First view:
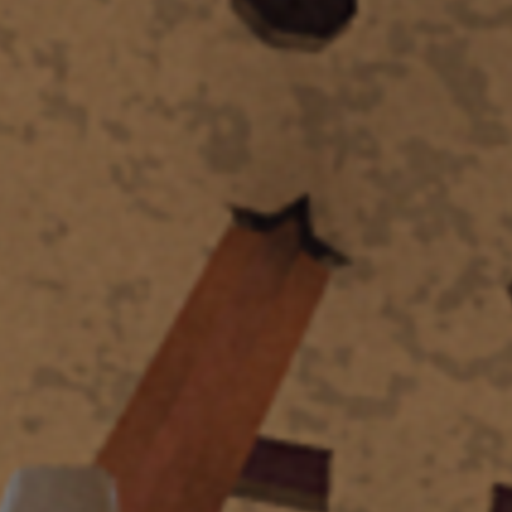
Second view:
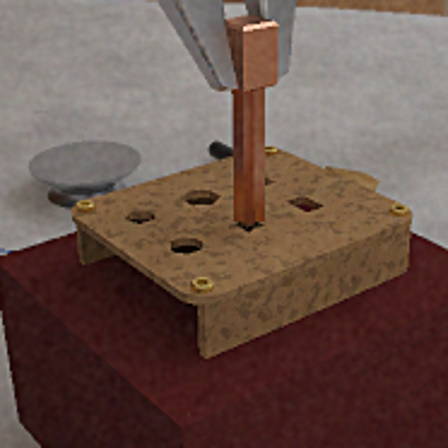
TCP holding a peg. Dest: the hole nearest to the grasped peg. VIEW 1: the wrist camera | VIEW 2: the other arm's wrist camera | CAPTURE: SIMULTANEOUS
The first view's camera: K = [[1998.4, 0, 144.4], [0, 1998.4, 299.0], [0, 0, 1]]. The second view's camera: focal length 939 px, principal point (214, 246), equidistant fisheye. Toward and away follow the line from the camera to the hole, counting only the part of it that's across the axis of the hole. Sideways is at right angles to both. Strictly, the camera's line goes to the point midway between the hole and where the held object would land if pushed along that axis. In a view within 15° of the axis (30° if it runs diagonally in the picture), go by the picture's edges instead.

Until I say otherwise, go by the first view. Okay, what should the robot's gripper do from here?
It's lined up and straight, so slide it straight in.
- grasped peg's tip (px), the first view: (274, 263)
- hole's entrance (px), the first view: (282, 250)
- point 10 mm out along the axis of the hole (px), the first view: (246, 318)
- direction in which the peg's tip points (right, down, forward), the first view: [0.32, -0.53, 0.79]
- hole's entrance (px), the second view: (247, 223)
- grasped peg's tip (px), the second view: (249, 219)
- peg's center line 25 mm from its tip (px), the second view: (248, 139)
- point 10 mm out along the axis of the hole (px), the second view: (247, 192)
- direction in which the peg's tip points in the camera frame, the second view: [0.02, 0.89, 0.46]
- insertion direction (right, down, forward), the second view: [0.02, 0.89, 0.46]
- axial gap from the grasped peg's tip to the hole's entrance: 1.5 mm
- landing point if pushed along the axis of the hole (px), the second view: (249, 223)
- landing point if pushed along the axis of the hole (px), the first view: (279, 253)

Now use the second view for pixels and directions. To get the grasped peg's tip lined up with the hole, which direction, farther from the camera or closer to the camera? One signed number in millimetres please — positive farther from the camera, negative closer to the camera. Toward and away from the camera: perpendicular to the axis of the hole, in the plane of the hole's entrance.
-0.1
